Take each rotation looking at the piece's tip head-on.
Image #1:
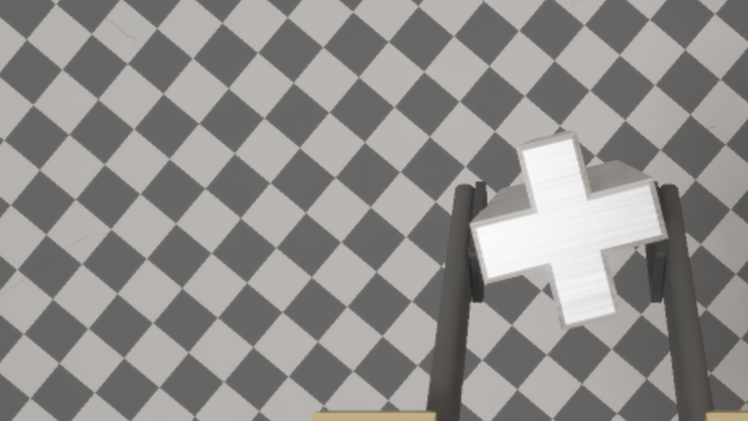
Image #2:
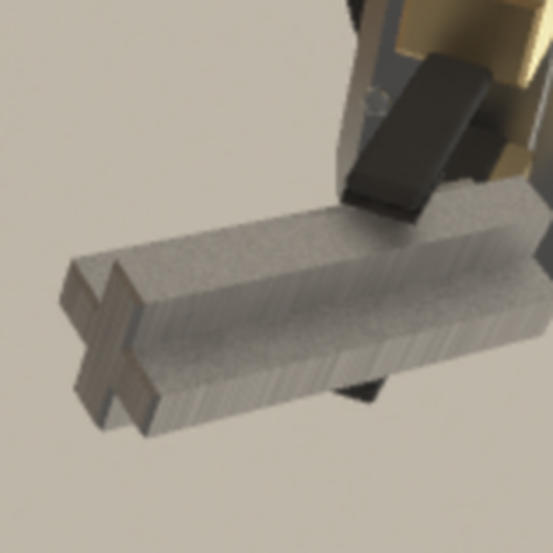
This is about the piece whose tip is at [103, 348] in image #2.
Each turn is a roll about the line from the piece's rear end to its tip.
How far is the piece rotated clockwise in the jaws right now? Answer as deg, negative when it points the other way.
+14.0

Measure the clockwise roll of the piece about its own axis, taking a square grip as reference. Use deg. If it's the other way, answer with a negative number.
+14.0
